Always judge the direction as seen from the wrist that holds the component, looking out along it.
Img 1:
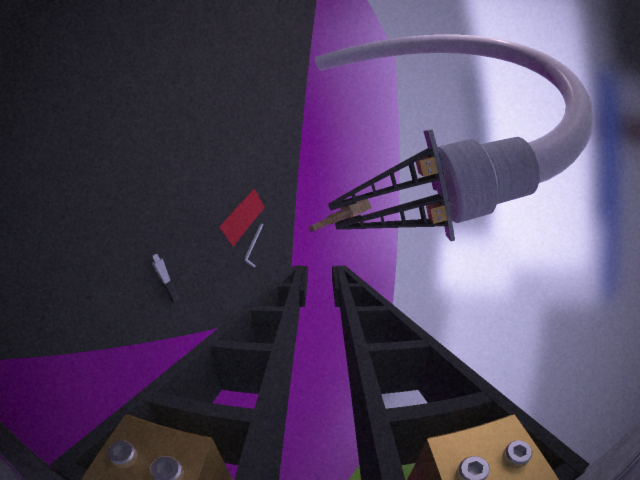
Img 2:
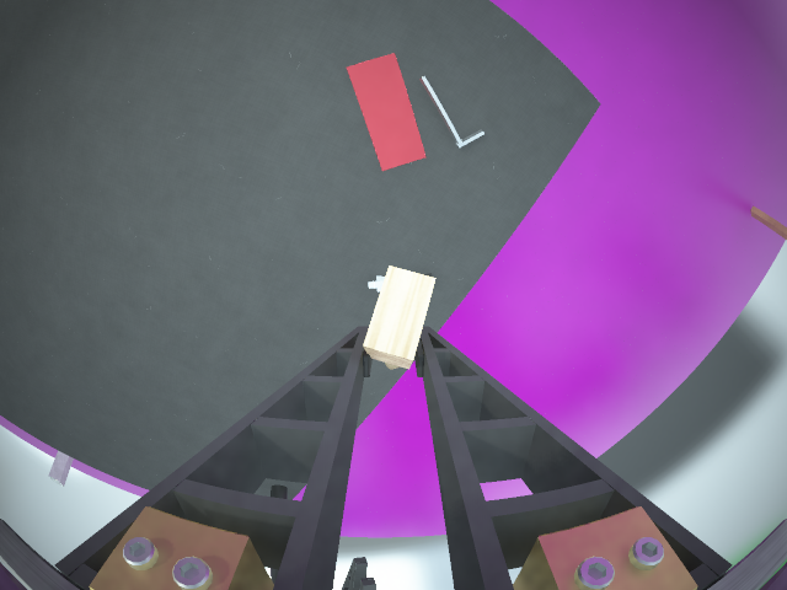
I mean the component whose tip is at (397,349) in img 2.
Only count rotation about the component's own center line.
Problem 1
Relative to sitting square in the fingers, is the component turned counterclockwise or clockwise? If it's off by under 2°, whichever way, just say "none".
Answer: clockwise
